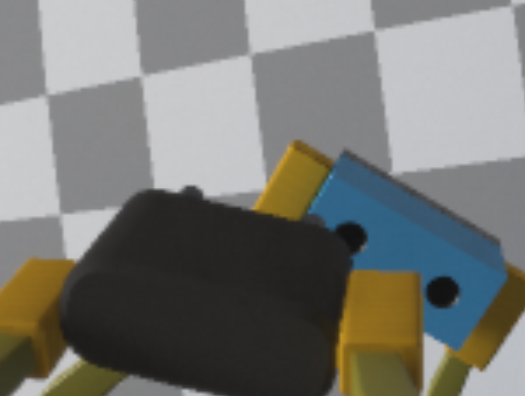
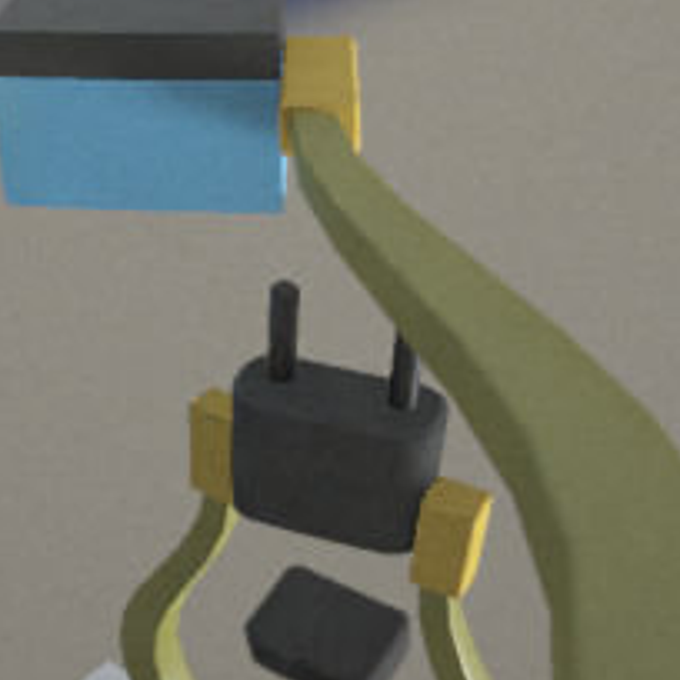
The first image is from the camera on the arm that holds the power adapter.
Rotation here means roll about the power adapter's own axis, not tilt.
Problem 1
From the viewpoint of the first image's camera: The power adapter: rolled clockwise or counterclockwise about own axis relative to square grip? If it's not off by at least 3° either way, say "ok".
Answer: clockwise

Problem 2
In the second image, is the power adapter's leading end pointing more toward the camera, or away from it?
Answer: toward

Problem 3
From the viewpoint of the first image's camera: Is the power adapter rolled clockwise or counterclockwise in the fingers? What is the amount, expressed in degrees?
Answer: 12° clockwise

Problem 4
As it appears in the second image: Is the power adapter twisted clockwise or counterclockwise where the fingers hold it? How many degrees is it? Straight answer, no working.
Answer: 12° counterclockwise
